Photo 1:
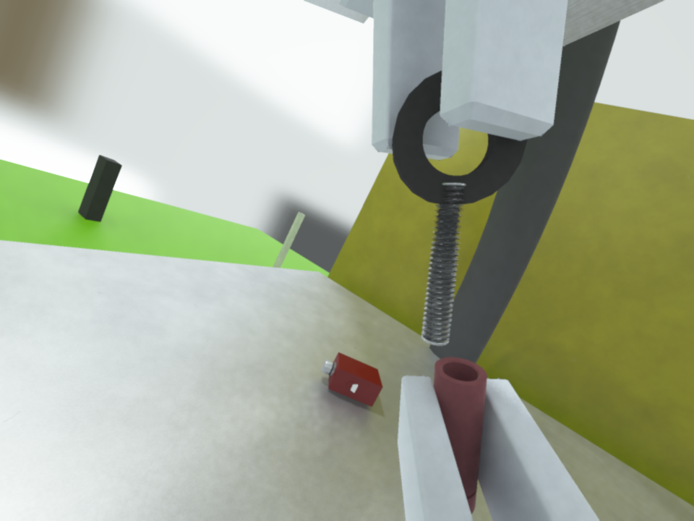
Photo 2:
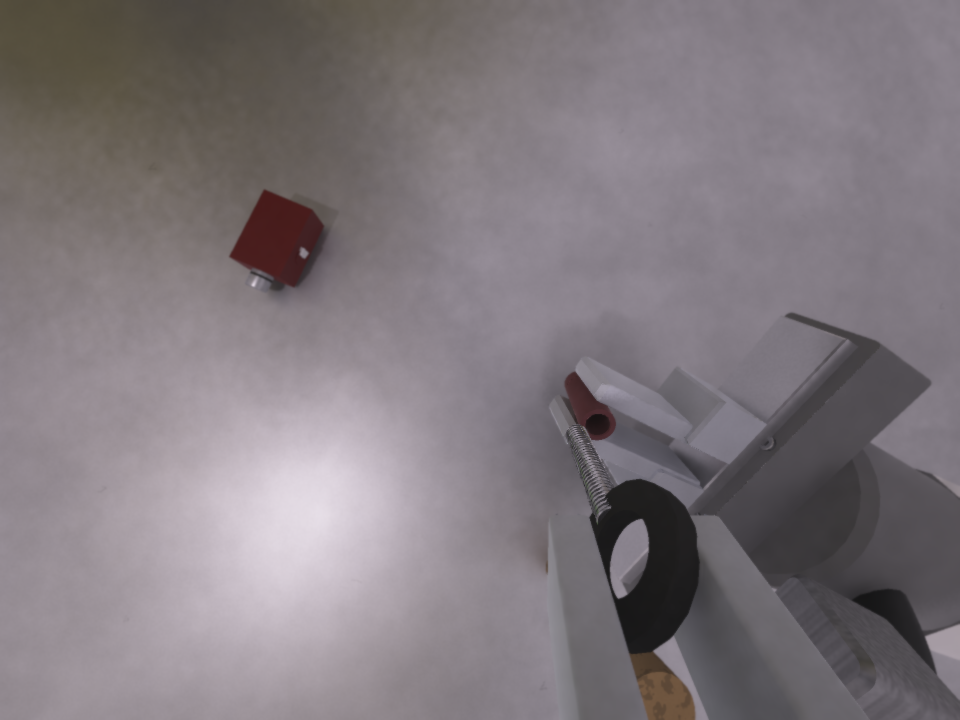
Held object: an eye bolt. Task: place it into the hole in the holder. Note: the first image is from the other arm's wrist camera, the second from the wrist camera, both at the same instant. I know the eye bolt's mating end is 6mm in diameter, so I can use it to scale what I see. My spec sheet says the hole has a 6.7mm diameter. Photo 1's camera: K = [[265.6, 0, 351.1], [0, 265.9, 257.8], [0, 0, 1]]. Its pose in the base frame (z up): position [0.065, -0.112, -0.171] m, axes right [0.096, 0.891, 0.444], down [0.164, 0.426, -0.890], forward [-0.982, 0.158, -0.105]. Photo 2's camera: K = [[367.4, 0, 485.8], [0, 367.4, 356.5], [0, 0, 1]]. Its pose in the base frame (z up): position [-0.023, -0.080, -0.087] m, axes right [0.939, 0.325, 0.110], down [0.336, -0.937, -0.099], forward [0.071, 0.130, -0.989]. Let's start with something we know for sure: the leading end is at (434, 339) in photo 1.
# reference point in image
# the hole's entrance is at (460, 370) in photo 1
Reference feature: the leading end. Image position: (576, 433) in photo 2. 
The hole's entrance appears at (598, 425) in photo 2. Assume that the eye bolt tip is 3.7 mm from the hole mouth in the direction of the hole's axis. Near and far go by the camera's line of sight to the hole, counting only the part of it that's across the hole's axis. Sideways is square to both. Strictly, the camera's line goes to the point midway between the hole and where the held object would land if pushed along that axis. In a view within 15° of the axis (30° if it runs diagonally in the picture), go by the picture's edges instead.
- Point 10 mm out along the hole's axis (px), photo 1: (463, 322)
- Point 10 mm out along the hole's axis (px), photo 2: (607, 445)
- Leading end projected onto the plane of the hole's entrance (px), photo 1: (434, 355)

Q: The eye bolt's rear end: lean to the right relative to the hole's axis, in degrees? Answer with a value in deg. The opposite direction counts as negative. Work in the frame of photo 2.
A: 2.1

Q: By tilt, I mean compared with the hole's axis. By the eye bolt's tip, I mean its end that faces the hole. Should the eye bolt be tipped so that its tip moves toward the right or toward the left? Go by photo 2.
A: Its tip should move toward the right.
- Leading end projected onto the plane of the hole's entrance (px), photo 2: (573, 426)

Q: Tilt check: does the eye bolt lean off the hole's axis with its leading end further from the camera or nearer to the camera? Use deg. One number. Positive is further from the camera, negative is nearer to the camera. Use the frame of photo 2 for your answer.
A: 1.9

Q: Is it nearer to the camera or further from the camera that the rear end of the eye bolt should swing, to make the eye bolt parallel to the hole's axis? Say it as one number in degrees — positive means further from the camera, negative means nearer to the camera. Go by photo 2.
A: 1.9
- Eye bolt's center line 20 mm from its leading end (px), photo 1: (444, 248)

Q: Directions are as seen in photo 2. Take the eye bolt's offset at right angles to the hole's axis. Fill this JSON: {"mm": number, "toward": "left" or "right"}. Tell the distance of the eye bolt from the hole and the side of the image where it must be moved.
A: {"mm": 6.3, "toward": "right"}

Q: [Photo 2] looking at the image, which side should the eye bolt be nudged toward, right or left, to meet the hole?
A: right

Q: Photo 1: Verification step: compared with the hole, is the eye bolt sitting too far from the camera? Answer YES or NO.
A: YES
